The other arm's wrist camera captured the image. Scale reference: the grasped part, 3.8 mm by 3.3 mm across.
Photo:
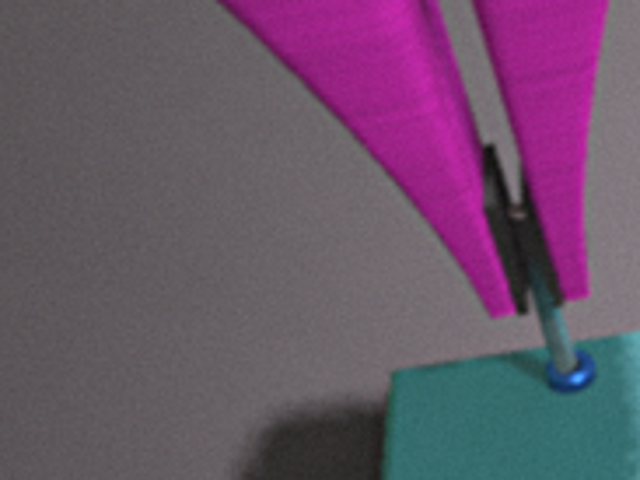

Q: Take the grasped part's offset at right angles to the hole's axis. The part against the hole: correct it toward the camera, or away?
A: away

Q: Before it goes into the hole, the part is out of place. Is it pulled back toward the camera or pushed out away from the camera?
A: Pulled back

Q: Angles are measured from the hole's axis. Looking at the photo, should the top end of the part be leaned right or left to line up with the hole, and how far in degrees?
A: Right, 5°

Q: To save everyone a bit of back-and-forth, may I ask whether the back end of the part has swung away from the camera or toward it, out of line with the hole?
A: Toward

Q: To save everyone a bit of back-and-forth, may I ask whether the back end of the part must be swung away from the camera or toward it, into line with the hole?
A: Away
